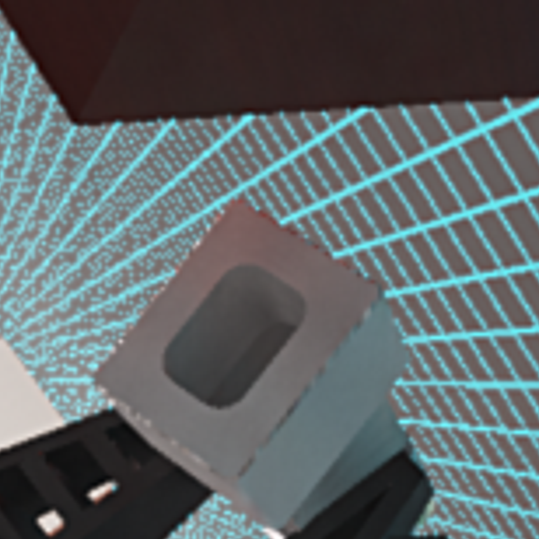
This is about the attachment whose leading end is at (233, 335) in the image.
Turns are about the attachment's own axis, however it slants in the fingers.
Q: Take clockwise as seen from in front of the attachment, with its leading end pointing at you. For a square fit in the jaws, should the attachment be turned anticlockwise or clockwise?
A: Clockwise
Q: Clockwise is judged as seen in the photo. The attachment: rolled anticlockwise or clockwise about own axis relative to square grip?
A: Anticlockwise
